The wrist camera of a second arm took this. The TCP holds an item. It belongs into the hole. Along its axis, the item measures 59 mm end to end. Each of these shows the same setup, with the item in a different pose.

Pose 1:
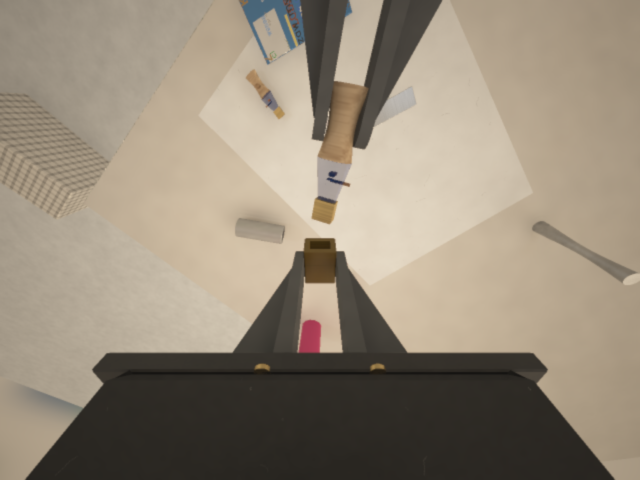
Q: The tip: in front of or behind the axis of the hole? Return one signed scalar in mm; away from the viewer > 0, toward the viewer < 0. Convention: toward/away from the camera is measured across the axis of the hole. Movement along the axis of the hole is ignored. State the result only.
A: -0.6
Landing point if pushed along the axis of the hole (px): (322, 245)
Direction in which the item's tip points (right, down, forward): [-0.18, 0.85, 0.50]

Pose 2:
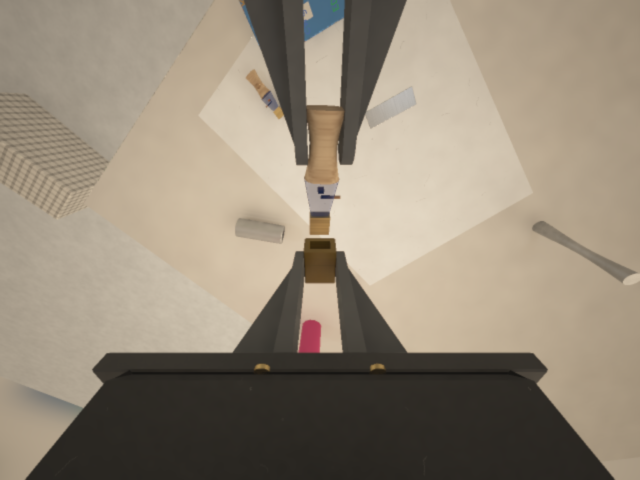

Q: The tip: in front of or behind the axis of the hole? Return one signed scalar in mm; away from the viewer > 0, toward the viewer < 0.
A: -0.2
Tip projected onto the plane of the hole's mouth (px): (319, 245)
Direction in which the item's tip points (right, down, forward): [-0.04, 0.77, 0.63]

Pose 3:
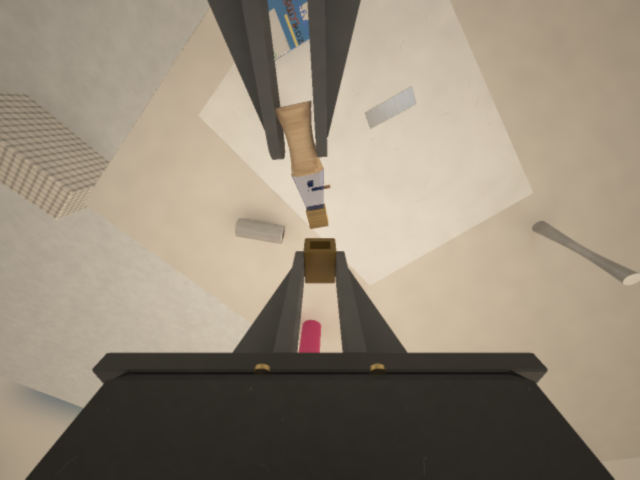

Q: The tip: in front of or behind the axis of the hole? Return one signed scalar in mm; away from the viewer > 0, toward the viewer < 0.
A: +4.9
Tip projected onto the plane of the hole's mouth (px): (319, 240)
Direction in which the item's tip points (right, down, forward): [0.19, 0.81, 0.56]

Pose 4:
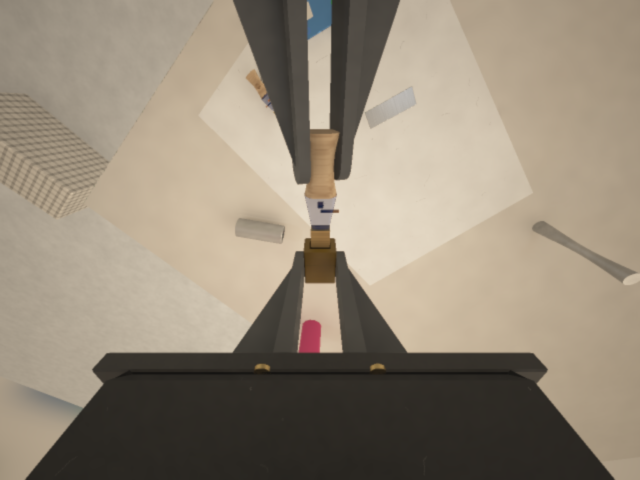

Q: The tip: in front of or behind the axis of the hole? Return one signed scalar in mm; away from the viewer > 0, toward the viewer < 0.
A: +0.5
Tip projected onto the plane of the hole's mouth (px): (320, 244)
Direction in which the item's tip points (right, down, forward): [0.00, 0.82, 0.57]

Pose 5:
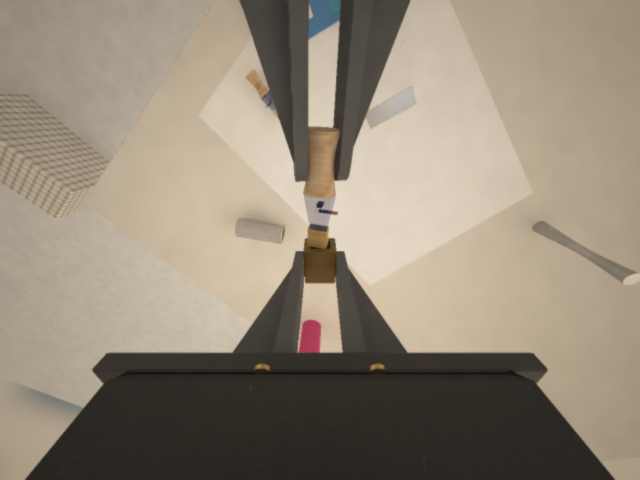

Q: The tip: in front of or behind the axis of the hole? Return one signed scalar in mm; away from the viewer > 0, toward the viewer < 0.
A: -1.2
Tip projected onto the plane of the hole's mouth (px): (317, 246)
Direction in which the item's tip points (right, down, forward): [-0.04, 0.82, 0.57]
